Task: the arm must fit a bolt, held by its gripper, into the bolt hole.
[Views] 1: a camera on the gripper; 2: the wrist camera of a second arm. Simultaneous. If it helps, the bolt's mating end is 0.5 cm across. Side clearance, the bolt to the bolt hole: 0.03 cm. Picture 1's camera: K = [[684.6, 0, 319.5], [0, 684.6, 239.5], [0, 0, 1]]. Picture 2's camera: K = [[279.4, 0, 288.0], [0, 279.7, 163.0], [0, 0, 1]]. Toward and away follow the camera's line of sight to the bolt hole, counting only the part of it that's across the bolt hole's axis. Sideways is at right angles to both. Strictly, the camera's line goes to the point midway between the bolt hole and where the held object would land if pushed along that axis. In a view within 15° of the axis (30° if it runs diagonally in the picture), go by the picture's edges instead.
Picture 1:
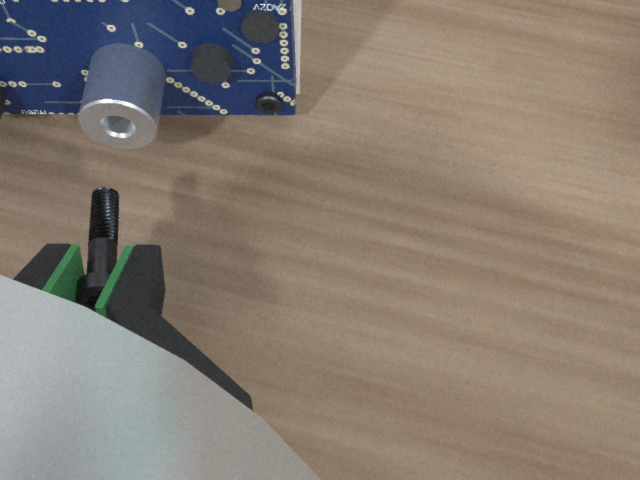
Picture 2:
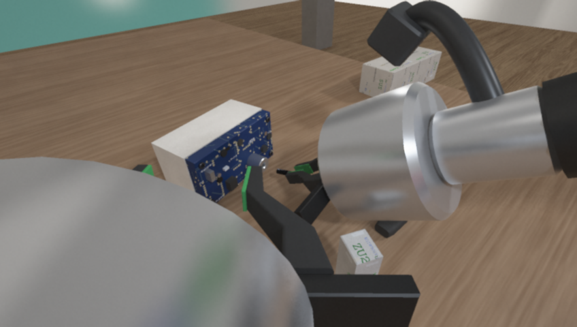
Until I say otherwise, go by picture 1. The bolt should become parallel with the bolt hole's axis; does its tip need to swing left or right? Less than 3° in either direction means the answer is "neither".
right
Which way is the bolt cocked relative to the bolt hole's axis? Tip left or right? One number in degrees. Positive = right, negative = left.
-6
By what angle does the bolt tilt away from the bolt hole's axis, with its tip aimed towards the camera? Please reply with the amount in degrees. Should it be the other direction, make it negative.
-8
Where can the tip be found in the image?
[105, 194]
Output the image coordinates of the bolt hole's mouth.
[117, 126]
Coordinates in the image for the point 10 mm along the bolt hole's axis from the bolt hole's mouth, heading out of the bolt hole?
[109, 169]
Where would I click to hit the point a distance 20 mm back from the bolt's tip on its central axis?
[100, 288]
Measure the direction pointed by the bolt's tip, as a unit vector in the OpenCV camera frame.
[-0.14, -0.81, 0.57]
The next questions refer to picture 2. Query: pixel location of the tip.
[277, 171]
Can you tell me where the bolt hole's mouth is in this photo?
[264, 165]
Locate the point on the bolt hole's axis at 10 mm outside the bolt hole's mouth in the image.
[272, 168]
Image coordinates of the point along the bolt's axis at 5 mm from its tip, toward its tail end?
[282, 172]
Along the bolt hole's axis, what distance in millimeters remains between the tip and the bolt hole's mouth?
15.5 mm
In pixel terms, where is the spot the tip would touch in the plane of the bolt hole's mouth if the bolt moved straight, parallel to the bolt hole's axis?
[264, 165]
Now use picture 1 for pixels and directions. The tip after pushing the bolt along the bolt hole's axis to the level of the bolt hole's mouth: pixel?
[118, 127]
